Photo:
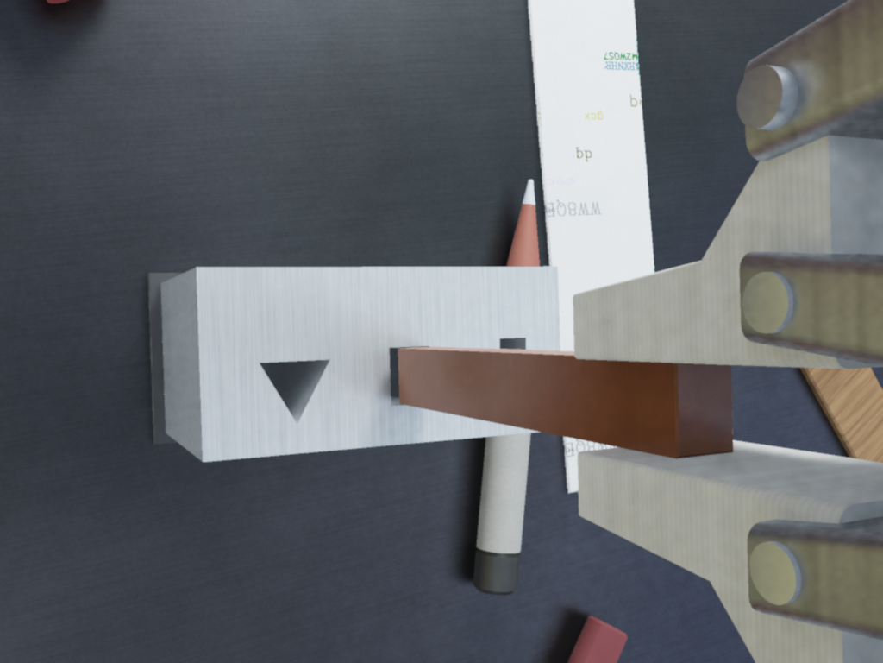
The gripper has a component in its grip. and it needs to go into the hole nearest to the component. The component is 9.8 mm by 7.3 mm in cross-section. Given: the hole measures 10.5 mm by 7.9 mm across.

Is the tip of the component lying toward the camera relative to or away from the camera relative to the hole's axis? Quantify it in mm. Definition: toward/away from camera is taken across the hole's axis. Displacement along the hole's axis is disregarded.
0.0 mm
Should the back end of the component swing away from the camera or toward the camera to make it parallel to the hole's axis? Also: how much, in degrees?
0 degrees
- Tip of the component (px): (417, 374)
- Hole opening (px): (410, 375)
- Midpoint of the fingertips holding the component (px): (648, 399)
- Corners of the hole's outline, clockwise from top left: (389, 347), (429, 345), (431, 403), (391, 406)
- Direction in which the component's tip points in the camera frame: [-0.41, 0.00, 0.91]
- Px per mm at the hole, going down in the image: 5.5
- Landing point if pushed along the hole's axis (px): (410, 374)
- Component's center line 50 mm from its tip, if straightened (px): (568, 390)
